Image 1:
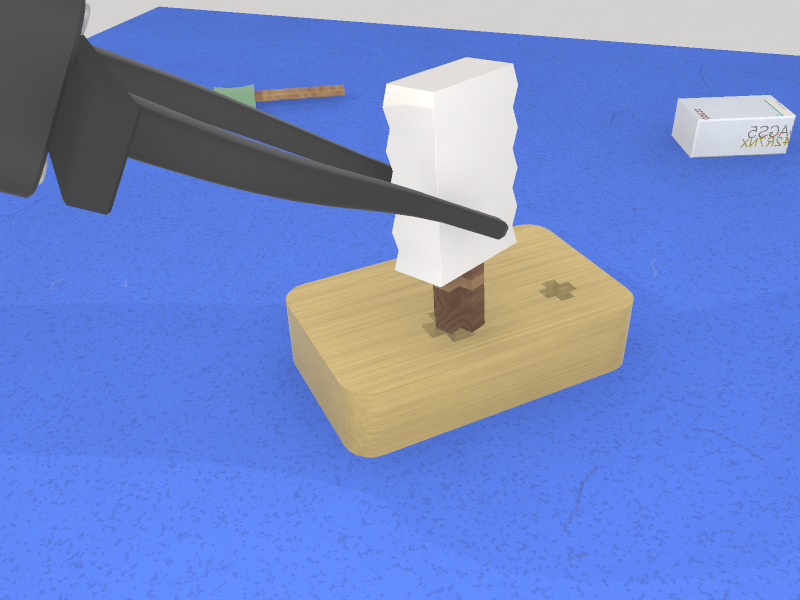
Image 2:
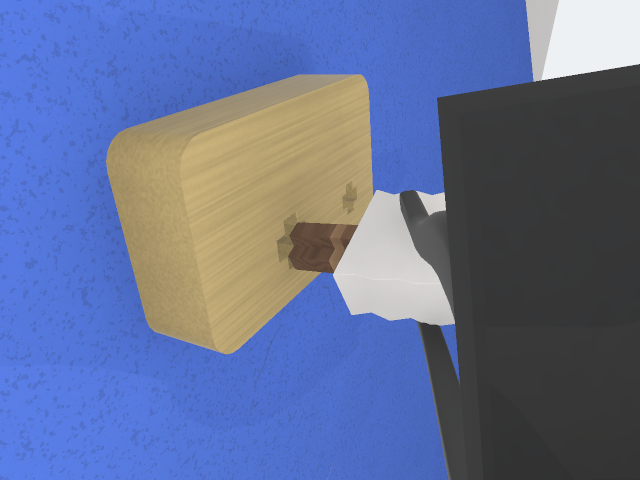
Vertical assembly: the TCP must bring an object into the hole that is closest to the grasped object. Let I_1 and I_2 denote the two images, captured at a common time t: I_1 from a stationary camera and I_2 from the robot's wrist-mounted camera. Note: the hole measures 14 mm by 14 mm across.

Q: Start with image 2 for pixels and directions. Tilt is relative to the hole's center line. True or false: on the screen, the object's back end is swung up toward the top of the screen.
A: True
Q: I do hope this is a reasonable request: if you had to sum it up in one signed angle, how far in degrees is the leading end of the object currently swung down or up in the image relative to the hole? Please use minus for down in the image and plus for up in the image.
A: -5°
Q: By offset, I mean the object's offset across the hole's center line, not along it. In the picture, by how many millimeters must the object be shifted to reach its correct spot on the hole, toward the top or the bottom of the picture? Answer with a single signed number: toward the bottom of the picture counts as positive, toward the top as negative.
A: -1 mm
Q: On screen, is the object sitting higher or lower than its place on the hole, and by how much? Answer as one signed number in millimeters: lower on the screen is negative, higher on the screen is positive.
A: -1 mm
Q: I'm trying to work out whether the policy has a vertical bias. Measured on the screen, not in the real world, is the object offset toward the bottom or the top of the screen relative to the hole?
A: Bottom
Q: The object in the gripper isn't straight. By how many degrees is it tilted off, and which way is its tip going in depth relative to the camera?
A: 3°, tip away from the camera
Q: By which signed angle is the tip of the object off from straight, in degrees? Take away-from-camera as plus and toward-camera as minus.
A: +3°
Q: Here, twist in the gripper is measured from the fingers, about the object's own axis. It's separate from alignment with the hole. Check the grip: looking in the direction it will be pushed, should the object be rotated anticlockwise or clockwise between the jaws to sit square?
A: It should be rotated clockwise between the jaws.
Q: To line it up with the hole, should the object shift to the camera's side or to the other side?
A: the camera's side
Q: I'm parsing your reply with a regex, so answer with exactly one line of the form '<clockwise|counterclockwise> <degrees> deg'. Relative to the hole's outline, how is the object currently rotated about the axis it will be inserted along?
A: counterclockwise 21 deg
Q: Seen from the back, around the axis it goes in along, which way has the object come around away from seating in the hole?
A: Counterclockwise
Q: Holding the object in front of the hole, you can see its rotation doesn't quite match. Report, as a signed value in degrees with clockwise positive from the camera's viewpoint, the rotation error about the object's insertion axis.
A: -21 degrees
